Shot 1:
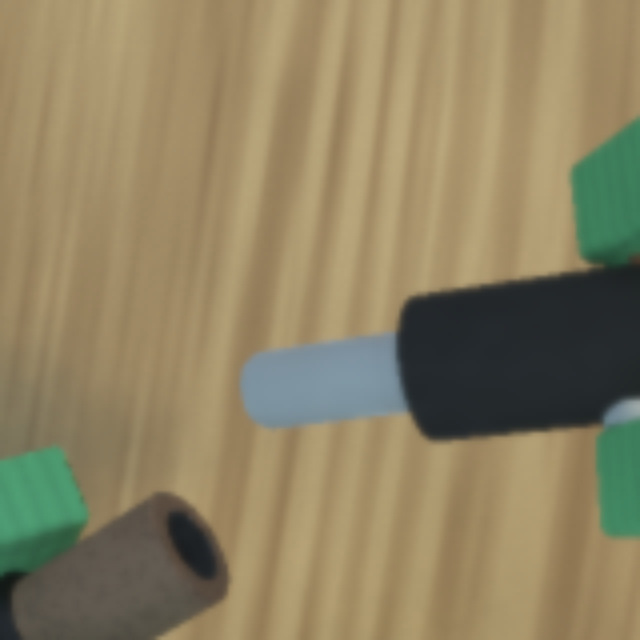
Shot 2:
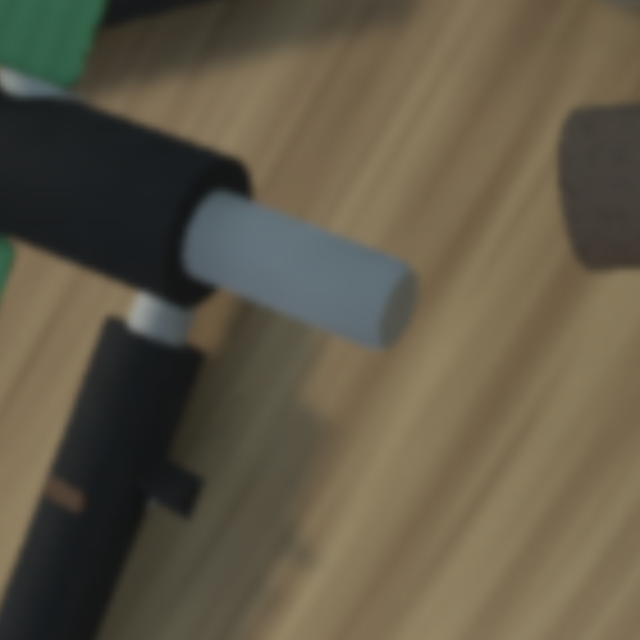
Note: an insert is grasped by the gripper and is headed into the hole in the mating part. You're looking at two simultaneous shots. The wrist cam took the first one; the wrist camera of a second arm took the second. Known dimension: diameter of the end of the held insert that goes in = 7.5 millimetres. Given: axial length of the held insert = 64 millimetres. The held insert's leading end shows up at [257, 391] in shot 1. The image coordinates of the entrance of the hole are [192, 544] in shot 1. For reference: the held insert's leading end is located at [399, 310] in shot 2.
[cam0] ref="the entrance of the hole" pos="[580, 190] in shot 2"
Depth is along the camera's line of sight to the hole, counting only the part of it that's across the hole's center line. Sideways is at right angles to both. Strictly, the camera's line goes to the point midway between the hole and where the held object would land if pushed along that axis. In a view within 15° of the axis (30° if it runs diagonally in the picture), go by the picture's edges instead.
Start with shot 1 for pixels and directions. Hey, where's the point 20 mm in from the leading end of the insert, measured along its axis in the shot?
[449, 365]
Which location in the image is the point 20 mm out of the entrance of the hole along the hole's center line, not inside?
[355, 445]
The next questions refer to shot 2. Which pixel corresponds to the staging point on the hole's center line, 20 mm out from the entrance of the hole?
[344, 210]
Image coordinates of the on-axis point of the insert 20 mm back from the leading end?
[188, 225]
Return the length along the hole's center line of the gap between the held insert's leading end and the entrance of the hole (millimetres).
14.4 mm
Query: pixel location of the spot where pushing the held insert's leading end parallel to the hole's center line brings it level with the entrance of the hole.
[575, 300]
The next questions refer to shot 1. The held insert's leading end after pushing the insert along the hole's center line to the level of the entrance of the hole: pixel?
[144, 465]
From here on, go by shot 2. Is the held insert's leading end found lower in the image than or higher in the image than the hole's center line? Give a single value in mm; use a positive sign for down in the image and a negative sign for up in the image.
8.2
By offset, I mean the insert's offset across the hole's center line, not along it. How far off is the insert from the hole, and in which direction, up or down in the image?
8.2 mm down
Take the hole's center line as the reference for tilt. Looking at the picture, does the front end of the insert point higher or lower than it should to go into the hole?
lower
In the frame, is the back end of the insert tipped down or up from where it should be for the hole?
up
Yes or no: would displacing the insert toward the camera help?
No
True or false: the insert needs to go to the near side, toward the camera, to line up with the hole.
False
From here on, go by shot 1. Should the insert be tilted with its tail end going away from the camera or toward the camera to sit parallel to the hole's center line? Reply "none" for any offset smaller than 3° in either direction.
away
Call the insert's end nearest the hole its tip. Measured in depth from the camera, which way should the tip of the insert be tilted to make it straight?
Toward the camera
